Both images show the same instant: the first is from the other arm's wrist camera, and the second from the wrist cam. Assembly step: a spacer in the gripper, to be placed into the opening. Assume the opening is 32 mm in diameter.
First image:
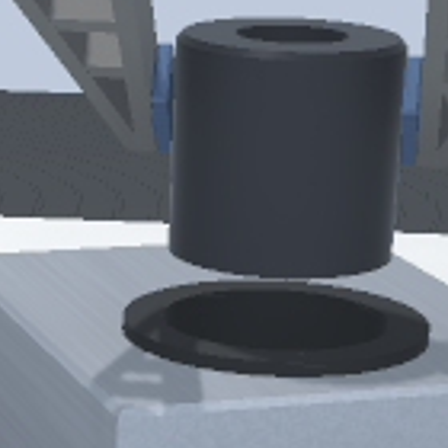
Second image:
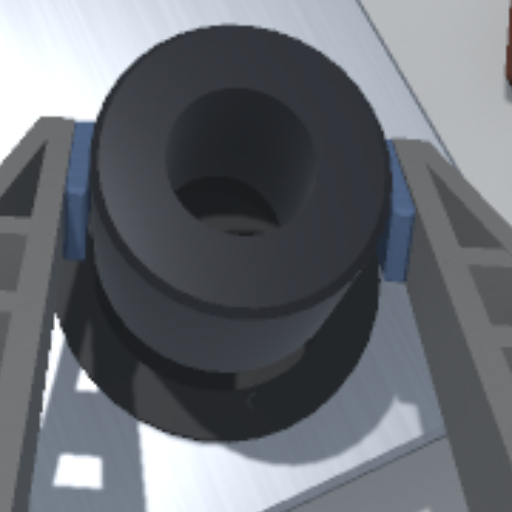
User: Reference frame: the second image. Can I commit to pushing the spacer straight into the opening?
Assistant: Yes. It's lined up and straight, so push it straight in.
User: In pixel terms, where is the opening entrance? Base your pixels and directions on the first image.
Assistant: [276, 318]
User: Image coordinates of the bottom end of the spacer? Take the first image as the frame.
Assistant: [279, 251]
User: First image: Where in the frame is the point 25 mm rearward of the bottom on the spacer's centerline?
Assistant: [290, 67]
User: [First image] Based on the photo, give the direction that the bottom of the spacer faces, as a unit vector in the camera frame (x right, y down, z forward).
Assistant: [-0.03, 0.91, 0.40]
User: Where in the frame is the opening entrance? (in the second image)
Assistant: [213, 257]
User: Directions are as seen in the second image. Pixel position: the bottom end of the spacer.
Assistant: [218, 237]
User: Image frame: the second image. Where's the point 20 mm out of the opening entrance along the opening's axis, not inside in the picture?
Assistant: [225, 213]
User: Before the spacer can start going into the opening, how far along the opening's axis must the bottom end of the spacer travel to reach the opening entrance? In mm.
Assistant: 10 mm
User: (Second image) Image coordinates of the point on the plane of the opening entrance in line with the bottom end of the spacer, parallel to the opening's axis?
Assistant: [213, 257]
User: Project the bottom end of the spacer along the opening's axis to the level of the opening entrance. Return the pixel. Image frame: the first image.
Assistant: [276, 318]
